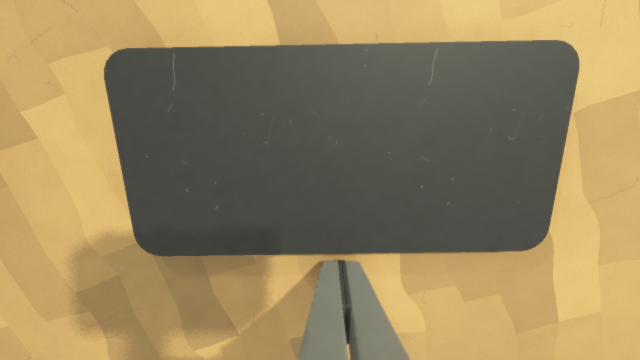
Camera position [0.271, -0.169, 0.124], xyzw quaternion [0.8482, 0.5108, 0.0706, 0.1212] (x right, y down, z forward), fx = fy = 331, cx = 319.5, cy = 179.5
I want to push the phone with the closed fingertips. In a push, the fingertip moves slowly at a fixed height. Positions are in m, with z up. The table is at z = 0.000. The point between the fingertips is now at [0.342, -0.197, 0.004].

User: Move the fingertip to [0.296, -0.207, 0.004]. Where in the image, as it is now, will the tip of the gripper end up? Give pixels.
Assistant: [263, 193]

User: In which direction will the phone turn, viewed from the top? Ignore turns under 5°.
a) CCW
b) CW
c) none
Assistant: b

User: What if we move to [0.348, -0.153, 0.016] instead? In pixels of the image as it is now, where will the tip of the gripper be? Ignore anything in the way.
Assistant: [459, 258]

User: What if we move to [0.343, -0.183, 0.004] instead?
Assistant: [373, 263]
